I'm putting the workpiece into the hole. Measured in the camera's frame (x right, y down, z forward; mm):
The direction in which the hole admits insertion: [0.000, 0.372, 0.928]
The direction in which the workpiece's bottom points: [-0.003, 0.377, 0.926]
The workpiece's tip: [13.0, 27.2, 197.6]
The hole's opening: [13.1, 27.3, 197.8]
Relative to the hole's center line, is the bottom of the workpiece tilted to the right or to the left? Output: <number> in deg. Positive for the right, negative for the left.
-0.2
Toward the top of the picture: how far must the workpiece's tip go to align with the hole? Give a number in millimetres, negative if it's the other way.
0
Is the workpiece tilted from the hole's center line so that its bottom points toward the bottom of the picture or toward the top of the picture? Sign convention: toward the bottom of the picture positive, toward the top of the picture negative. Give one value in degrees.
0.3
